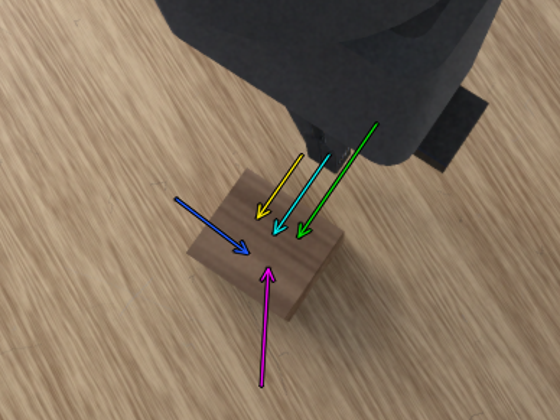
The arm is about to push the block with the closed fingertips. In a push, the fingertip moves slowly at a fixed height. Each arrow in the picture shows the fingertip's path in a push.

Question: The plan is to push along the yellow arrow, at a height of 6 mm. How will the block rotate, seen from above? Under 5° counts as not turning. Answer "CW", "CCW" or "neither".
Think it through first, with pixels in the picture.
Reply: The push goes from [301, 155] to [258, 217].
In the picture, it goes mostly down.
The center of mass is at [268, 246].
The push's line passes left of the center of mass.
Pushing down, left of the center of mass, turns it counterclockwise.
Answer: CCW
